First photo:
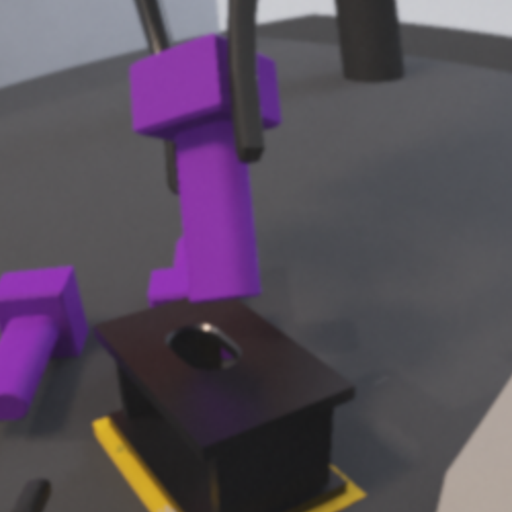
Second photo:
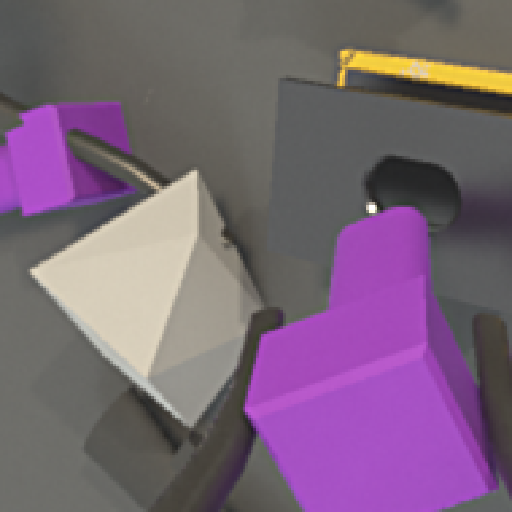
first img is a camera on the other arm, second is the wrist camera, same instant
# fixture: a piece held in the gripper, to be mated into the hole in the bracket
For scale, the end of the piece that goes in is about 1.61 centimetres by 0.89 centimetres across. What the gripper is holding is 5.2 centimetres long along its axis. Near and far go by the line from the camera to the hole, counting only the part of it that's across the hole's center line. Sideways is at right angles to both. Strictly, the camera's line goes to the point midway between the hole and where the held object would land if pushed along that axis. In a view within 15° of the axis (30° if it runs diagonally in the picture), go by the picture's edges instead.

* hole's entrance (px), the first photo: (203, 346)
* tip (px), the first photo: (225, 299)
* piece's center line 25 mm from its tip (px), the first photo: (213, 181)
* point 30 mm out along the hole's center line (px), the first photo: (196, 211)
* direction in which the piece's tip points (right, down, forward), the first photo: [0.10, 0.99, 0.02]
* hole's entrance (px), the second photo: (410, 193)
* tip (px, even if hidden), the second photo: (382, 236)
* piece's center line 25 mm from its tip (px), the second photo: (379, 320)
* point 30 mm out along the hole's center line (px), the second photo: (322, 234)
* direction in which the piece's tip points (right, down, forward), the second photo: [-0.03, -0.34, 0.94]
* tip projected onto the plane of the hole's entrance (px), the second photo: (406, 223)
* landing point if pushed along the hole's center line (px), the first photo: (226, 338)

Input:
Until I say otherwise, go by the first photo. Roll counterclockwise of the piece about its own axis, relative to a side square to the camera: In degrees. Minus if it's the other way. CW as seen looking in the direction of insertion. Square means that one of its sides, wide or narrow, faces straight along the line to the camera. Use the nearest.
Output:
-36

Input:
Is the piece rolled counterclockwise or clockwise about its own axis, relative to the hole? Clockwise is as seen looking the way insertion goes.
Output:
counterclockwise

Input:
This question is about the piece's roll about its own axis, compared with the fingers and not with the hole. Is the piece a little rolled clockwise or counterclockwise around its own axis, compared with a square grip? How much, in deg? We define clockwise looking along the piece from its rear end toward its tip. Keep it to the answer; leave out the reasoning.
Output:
25° counterclockwise

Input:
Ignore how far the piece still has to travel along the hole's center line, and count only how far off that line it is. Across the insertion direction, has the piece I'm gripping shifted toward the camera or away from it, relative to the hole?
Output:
It has shifted away from the camera.

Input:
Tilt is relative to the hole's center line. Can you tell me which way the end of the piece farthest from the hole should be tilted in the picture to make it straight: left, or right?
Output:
Right

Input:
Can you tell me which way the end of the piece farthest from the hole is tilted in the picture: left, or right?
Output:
Left

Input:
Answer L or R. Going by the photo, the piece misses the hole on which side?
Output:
R

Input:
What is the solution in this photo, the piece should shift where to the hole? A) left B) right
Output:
A

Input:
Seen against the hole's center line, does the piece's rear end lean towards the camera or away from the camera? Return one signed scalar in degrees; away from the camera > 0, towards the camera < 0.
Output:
29

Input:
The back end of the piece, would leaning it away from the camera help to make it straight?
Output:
No

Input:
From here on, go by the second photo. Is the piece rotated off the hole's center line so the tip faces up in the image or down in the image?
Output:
up

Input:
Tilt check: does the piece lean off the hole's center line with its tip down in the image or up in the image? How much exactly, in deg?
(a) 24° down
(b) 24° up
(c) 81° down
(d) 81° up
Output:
b
